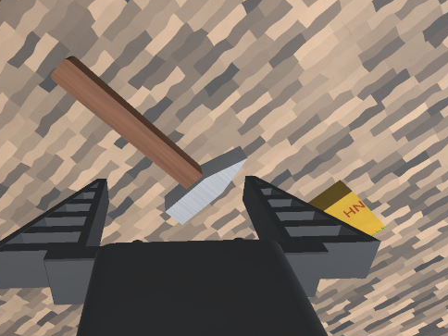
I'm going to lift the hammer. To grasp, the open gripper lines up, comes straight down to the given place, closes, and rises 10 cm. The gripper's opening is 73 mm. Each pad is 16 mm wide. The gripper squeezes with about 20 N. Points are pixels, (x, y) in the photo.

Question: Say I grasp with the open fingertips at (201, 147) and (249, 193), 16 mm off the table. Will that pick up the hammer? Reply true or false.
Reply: true
